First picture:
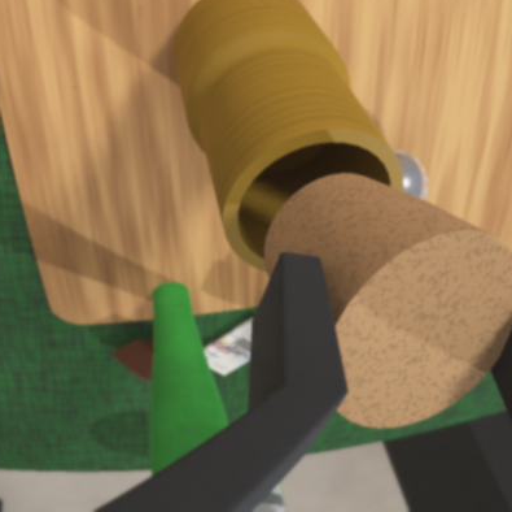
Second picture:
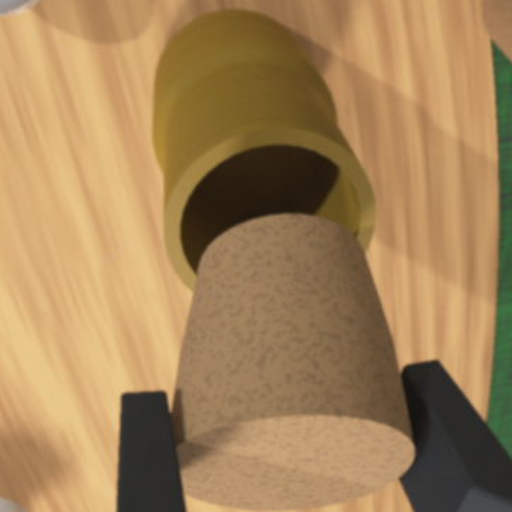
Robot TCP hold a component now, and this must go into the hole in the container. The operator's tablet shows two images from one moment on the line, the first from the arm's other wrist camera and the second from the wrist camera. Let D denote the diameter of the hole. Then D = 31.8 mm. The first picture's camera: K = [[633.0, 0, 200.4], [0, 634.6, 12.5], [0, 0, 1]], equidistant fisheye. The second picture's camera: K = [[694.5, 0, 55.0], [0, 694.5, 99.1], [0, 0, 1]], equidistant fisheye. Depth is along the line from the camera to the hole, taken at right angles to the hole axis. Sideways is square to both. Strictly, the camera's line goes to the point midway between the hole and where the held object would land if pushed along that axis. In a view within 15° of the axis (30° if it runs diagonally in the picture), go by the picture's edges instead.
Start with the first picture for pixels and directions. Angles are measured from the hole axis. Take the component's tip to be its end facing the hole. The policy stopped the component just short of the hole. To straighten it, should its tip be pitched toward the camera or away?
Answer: Its tip should be pitched toward the camera.
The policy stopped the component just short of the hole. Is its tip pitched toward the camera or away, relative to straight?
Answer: Its tip is pitched away from the camera.
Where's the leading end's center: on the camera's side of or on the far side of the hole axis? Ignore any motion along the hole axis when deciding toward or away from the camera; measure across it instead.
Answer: camera's side
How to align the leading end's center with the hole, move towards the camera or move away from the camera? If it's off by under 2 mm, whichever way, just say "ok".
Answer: ok
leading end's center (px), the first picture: [333, 242]
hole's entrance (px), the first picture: [316, 208]
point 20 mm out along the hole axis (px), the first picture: [347, 279]
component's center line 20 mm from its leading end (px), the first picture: [385, 292]
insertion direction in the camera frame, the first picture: [-0.13, -0.37, 0.92]
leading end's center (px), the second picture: [282, 271]
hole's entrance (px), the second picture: [271, 229]
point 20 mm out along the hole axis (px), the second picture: [288, 298]
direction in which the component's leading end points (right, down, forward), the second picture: [0.17, -0.61, 0.78]
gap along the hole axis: 11.4 mm
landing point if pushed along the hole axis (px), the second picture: [273, 234]
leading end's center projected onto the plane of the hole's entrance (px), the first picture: [316, 203]
